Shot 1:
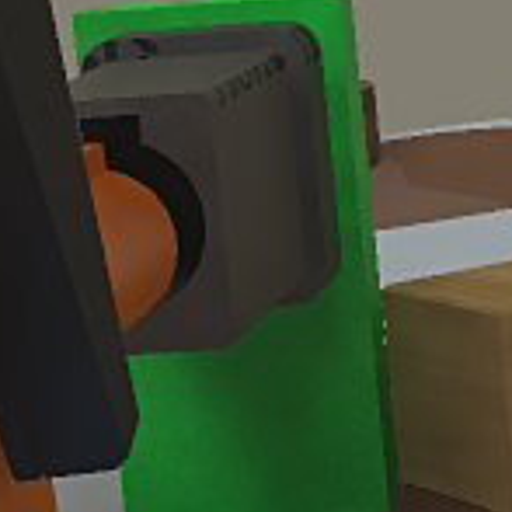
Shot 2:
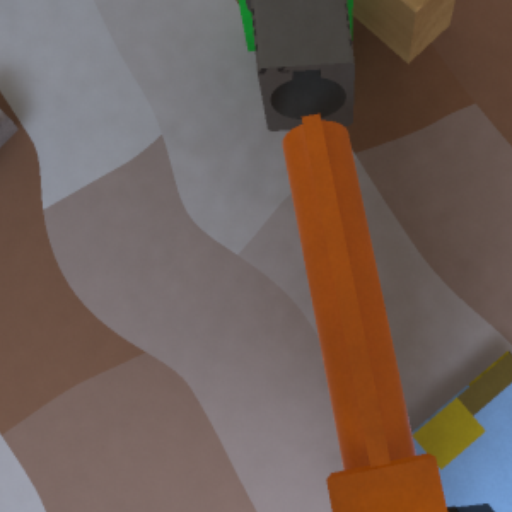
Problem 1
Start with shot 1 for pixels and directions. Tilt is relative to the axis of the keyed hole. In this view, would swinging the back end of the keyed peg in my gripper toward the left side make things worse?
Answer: No
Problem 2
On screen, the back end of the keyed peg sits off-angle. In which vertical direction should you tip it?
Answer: Down
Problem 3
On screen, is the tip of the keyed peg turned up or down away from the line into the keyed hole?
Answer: down
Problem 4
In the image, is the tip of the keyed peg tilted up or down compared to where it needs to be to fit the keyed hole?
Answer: down
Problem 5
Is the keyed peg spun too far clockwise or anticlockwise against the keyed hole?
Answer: anticlockwise
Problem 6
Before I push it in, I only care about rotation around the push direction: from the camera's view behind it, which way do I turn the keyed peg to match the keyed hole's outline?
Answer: Clockwise
